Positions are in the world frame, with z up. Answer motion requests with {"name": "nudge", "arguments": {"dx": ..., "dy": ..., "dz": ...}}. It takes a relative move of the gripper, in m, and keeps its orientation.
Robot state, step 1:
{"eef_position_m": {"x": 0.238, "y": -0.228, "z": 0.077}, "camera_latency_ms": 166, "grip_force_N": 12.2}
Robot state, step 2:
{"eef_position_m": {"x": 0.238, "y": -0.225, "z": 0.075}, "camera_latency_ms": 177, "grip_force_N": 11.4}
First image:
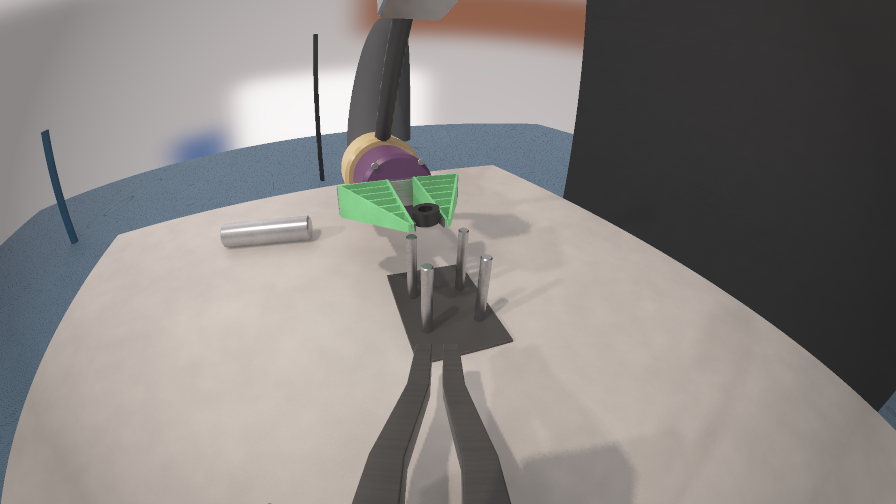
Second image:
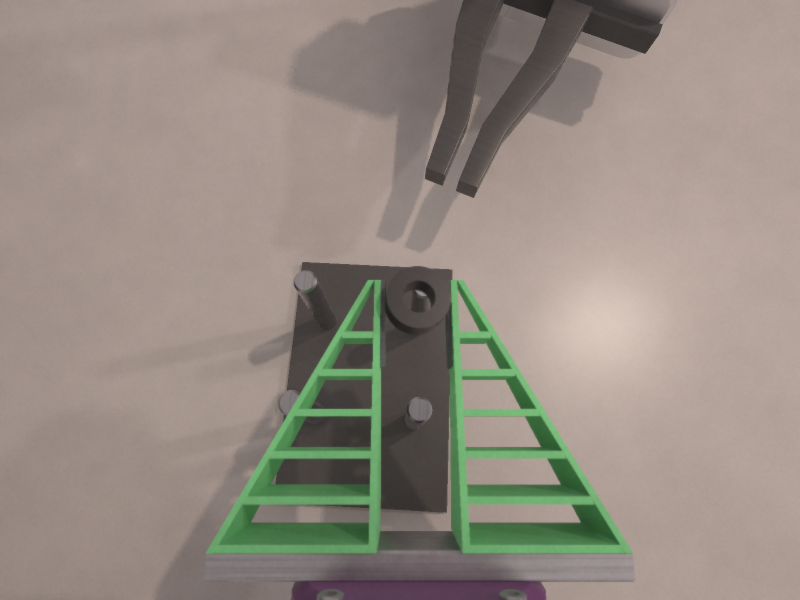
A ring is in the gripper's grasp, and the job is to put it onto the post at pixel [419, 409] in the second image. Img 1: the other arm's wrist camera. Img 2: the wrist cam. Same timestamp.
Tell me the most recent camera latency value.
177 ms
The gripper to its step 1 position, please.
{"name": "nudge", "arguments": {"dx": 0.000, "dy": -0.003, "dz": 0.002}}
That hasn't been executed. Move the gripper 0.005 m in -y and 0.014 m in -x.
{"name": "nudge", "arguments": {"dx": -0.014, "dy": -0.005, "dz": 0.000}}
